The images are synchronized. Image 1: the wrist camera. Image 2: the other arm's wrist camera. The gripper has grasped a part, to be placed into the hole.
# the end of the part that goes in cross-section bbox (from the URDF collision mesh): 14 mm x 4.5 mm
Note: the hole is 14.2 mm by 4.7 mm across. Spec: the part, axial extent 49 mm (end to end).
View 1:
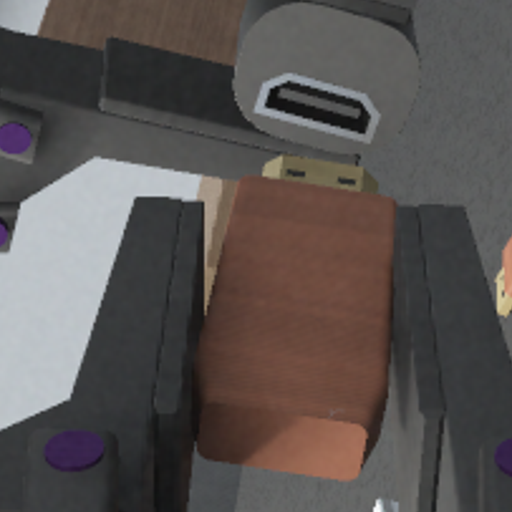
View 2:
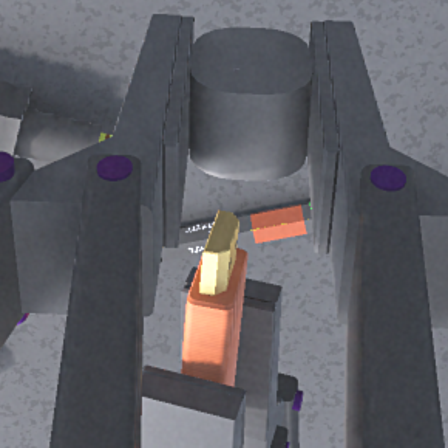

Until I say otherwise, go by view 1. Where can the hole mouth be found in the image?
x=319, y=105

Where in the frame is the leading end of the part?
x=321, y=175

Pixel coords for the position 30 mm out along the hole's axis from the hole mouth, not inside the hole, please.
x=322, y=218

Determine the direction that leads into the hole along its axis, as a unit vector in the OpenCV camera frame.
[-0.04, -0.46, 0.89]

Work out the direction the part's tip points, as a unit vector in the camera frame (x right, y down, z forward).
[0.04, -0.49, 0.87]

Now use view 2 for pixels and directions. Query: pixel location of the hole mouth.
x=226, y=139

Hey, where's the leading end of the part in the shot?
x=223, y=231

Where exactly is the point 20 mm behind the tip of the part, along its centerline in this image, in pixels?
x=214, y=321

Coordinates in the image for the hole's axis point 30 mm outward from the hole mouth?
x=221, y=276

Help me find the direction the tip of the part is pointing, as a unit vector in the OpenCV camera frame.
[0.09, -0.94, -0.32]

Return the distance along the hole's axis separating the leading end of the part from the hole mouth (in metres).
0.0197 m

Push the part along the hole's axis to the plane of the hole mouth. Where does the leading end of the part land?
x=226, y=139

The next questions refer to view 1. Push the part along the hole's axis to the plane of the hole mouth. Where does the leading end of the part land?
x=319, y=105

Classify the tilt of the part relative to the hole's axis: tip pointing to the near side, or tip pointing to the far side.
Near side

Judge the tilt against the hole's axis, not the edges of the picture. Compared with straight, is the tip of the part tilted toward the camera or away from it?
The tip is tilted 2° toward the camera.

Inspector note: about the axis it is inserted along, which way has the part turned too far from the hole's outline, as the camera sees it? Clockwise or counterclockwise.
counterclockwise

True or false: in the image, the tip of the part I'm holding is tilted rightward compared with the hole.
True

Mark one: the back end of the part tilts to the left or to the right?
left
